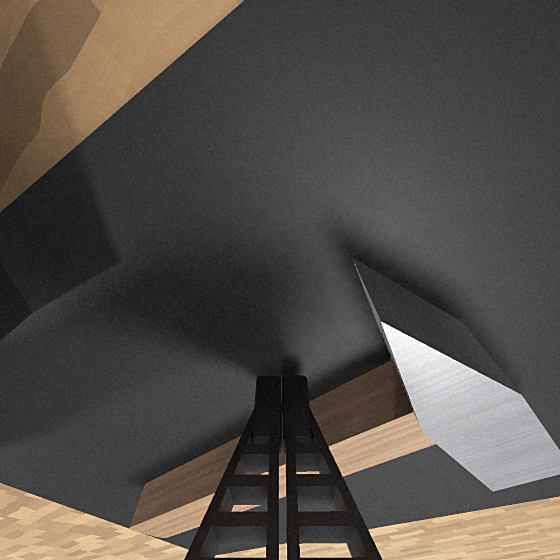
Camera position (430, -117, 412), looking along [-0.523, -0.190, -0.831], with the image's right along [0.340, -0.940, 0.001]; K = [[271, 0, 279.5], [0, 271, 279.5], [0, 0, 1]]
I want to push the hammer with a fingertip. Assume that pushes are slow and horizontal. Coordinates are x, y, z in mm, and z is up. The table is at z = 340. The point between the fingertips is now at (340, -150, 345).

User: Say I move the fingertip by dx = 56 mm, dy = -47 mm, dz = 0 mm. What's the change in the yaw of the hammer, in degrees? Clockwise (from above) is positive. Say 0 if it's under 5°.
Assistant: 39
